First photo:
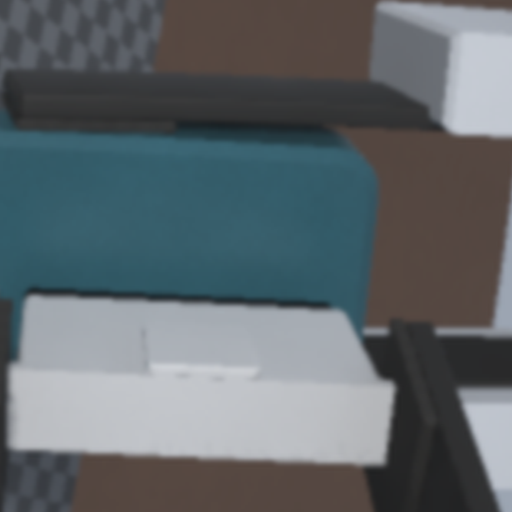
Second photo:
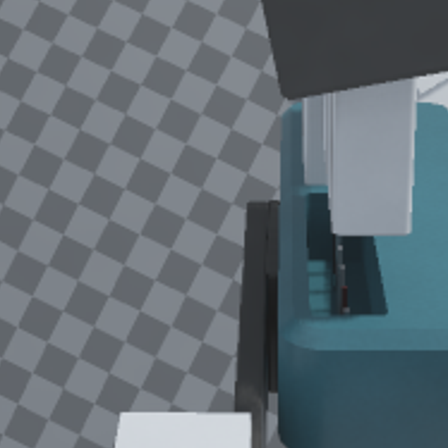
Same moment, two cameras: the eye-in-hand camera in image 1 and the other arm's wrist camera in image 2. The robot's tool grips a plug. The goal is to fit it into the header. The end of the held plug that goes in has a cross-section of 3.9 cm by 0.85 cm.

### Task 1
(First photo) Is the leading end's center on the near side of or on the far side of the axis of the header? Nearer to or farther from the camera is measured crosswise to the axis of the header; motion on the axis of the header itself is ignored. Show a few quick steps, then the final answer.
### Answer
The first photo: leading end at [184, 335], header at [177, 327]
The second photo: leading end at [360, 176], header at [341, 246]
Let g be the gap along the axis, d the offset away from the first photo's camera, and s the offset to the right in the first photo
s ≈ 0.7 mm
In the first photo it looks 1.2 mm out along the axis: 0.33 g + 0.95 d = 1.2
In the second photo it looks 8.8 mm out along the axis: 0.92 g - 0.12 d - 0.38 s = 8.8
Solving: g = 9.6 mm, d = -2.1 mm
=> Near side
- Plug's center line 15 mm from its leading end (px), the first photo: [193, 379]
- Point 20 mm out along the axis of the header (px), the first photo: [187, 382]
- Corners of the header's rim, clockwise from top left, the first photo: [25, 287], [332, 302], [325, 366], [22, 351]
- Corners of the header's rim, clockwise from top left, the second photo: [304, 193], [365, 193], [388, 316], [310, 316]
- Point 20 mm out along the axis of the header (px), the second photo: [344, 95]
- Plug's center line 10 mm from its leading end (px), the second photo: [362, 99]
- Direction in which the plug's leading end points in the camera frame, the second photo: [0.00, 0.91, 0.42]
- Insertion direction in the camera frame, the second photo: [0.00, 0.91, 0.42]
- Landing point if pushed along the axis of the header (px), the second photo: [358, 247]
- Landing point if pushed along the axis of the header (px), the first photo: [180, 311]
